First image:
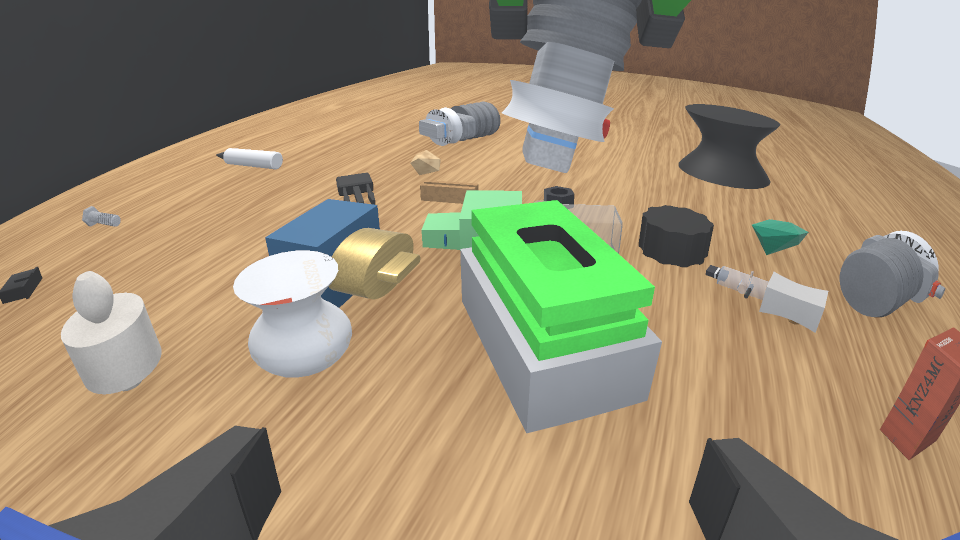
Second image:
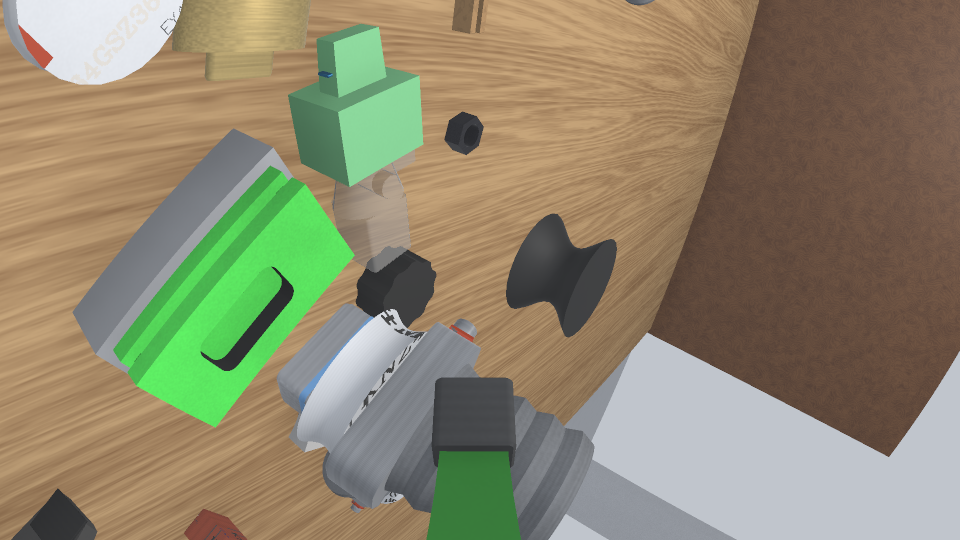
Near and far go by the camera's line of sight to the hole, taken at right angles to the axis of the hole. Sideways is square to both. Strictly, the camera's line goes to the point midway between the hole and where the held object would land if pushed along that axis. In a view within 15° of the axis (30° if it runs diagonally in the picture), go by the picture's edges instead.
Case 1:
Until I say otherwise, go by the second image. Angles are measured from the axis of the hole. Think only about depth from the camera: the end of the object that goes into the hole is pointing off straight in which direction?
Toward the camera
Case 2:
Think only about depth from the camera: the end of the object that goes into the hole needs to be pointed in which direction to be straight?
Away from the camera
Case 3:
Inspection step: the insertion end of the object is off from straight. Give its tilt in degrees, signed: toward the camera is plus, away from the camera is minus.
16°
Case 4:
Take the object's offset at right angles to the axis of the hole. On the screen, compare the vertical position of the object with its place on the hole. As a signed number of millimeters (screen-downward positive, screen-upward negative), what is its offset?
-5 mm
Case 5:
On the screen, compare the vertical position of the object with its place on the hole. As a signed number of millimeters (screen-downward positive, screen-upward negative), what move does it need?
+5 mm
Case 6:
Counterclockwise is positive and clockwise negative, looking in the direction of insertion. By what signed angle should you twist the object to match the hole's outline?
+19°
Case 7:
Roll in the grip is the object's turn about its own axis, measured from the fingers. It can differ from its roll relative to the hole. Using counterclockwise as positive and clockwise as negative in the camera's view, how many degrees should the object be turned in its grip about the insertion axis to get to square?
-2°
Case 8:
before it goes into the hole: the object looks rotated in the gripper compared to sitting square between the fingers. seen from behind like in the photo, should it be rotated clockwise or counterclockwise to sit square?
clockwise
